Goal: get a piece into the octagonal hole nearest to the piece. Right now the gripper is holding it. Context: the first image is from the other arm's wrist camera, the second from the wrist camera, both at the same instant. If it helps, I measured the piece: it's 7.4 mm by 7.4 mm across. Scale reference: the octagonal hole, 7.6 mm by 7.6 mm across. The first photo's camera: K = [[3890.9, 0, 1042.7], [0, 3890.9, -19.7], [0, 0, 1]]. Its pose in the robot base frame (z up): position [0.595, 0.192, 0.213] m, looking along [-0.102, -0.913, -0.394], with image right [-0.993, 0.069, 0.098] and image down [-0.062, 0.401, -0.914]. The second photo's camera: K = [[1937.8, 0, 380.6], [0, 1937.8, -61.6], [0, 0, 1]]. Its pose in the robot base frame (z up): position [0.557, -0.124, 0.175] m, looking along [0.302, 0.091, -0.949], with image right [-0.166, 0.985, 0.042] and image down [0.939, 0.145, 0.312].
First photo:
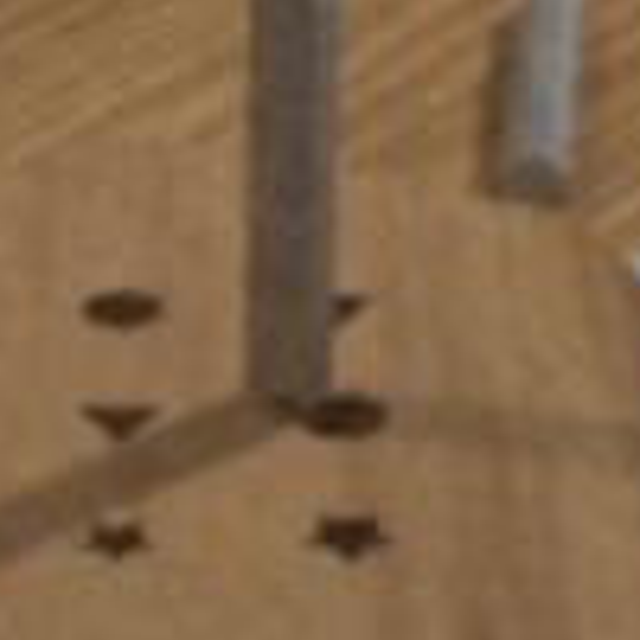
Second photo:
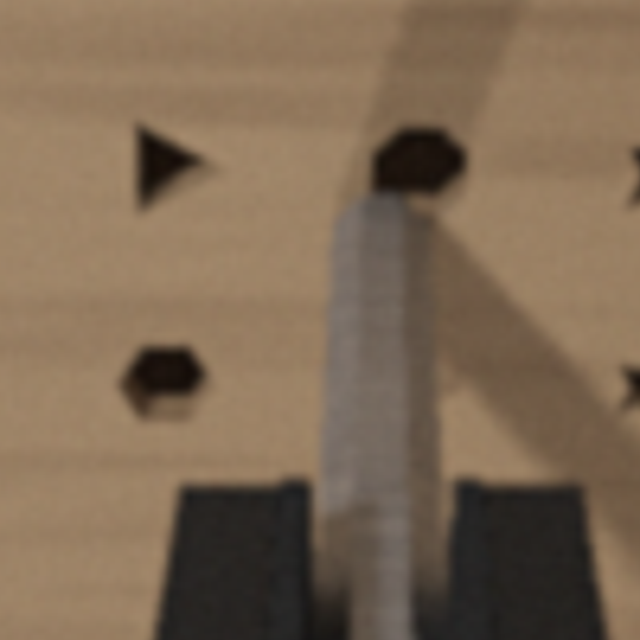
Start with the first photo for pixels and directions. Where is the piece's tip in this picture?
(287, 381)
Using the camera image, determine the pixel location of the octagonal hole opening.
(340, 415)
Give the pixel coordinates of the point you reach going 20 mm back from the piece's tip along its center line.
(291, 171)
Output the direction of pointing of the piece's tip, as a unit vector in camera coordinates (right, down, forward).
[-0.09, 0.93, 0.36]
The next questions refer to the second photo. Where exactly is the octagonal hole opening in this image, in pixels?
(421, 173)
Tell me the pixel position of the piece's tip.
(381, 237)
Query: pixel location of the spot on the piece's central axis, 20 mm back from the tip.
(381, 375)
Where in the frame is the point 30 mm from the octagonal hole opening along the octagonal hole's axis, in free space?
(451, 381)
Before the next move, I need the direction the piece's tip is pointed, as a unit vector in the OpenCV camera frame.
[0.00, -0.31, 0.95]
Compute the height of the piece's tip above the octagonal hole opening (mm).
1.8
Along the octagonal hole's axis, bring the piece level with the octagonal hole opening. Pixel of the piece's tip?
(380, 226)
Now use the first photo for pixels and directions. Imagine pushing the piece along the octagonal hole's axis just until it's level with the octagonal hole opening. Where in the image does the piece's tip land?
(286, 399)
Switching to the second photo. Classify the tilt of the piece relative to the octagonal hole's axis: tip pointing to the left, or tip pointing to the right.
Right
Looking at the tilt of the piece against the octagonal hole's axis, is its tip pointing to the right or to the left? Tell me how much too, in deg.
2.4° right
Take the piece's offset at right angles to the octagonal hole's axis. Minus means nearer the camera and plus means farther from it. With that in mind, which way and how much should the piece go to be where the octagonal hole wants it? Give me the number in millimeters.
-4.1 mm
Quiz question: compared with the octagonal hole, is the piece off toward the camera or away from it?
Away from it
